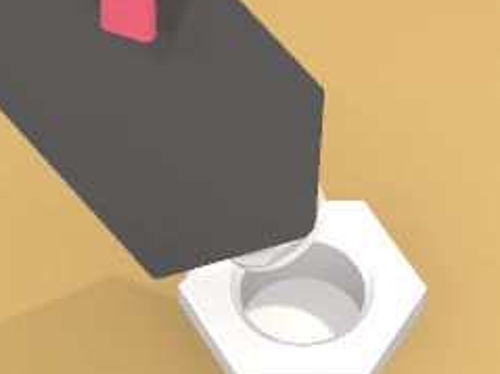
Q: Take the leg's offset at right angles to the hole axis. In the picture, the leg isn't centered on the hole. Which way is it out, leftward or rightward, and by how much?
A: Leftward, 3 mm

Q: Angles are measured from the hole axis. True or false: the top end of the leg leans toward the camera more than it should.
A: False

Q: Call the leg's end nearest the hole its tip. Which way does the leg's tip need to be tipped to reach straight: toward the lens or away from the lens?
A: Away from the lens, by 3°.

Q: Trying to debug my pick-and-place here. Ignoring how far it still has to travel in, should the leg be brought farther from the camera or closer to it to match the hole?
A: Closer

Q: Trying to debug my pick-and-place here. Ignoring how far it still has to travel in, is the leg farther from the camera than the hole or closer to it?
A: Farther

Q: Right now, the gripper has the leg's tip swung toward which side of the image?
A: Right

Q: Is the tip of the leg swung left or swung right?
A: It's swung right.
